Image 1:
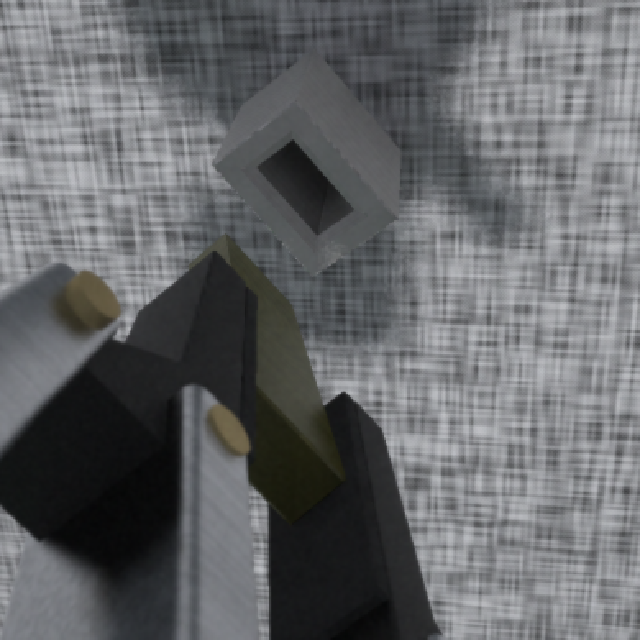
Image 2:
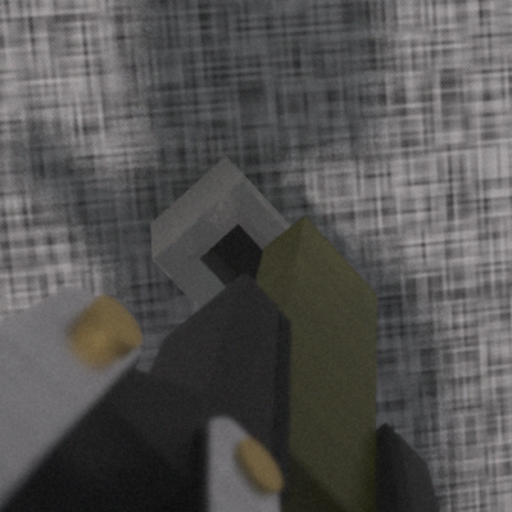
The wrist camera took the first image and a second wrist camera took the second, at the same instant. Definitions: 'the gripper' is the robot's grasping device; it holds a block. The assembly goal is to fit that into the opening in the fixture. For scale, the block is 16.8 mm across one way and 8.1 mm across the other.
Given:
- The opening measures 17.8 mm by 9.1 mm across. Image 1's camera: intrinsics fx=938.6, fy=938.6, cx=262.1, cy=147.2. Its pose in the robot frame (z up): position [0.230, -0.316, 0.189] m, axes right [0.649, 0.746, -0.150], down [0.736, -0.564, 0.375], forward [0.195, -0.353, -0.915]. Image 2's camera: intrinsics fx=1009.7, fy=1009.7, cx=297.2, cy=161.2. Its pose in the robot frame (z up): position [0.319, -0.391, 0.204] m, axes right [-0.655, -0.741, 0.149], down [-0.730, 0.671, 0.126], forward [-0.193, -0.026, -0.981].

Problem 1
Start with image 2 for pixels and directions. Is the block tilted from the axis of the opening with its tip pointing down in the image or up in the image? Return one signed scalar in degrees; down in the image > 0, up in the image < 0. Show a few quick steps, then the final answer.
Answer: Tip at (321, 269)
50 mm back along its center line: (294, 469)
If it were straight, that would be at (404, 380)
The difference has a component of 91.2 px down in the image
At about 9.15 px/mm, that's 91.2 / 9.15 = 10.0 mm
Its back end leans asin(10.0 / 50) = 12° that way, so its tip points up in the image
So: -12
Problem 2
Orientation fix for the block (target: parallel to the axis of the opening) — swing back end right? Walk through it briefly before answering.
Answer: Tip at (321, 269)
50 mm back along its center line: (294, 469)
If it were straight, that would be at (404, 380)
The difference has a component of 104.8 px left
At about 9.38 px/mm, that's 104.8 / 9.38 = 11.2 mm
Its back end leans asin(11.2 / 50) = 13° that way, so its tip points right
So: yes
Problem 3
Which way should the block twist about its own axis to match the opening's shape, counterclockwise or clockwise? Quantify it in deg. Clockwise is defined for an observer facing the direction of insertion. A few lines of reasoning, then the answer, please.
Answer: Across its tip, its midline runs from (284, 230) to (357, 308)
Matched to the opening, that would run from (285, 229) to (356, 308)
So it's rolled about 0°
So: 0°
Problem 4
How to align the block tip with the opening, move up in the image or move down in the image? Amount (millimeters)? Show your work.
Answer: Tip at (321, 269), opening at (253, 279)
Gap along the axis ≈ 22.6 mm
Pushed straight in, it lands at (299, 239)
Its miss has a component of 38.8 px up in the image
Scale that way ≈ 5.62 px/mm
Offset = 38.8 / 5.62 = 6.9 mm
So: 6.9 mm down
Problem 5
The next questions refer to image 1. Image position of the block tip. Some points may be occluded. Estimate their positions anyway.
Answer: (240, 284)
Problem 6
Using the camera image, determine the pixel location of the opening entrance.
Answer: (304, 192)
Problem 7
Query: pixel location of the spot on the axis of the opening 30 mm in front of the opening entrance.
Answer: (283, 274)
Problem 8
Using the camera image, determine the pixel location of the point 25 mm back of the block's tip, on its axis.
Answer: (250, 343)
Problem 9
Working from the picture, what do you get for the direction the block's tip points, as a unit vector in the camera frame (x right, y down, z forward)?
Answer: [-0.08, -0.19, 0.98]
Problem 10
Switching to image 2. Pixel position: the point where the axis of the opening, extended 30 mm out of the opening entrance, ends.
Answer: (275, 329)
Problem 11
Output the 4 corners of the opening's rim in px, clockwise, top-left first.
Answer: (200, 261), (239, 225), (306, 298), (268, 333)
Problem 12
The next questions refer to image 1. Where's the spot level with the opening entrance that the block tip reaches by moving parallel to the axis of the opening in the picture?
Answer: (261, 223)
